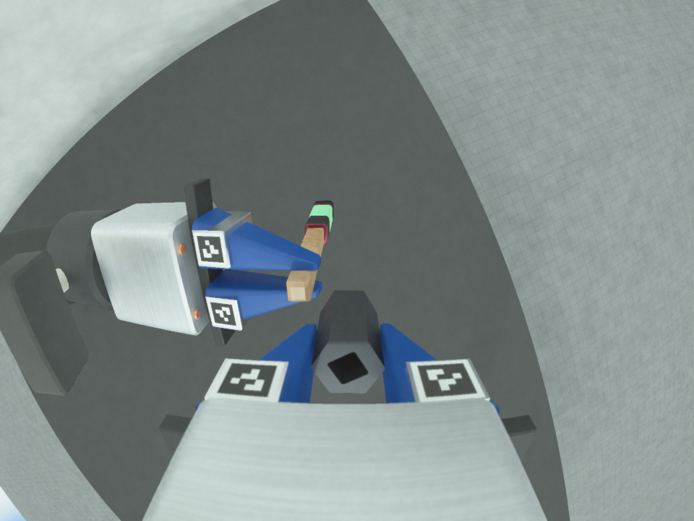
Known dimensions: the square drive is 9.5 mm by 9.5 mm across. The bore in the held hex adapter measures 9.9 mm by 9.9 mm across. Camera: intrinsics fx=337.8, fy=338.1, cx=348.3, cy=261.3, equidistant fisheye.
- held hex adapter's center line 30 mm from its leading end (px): [348, 353]
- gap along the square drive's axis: 0.001 m
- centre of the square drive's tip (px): [297, 293]
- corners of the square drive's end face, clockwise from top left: [287, 285], [306, 285], [307, 301], [289, 301]
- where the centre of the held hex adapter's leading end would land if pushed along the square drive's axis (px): [348, 310]
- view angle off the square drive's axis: 32 degrees

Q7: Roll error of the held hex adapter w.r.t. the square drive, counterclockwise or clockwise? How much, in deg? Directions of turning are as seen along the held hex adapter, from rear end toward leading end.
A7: counterclockwise, 29 degrees

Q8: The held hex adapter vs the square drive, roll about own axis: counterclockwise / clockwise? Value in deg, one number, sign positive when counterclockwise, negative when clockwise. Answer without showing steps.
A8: 29

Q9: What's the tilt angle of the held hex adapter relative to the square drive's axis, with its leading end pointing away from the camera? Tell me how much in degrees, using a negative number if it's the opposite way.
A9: 6

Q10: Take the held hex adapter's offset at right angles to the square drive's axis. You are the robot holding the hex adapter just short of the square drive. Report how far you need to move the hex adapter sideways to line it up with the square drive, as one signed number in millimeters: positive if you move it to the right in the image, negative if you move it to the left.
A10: -22 mm

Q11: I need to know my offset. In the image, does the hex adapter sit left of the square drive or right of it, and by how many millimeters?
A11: Right of it, 22 mm
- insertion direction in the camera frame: [0.02, -0.42, 0.91]
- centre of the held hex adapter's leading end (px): [348, 312]
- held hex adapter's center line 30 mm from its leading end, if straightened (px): [346, 361]

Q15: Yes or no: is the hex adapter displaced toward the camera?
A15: No
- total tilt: 6 degrees
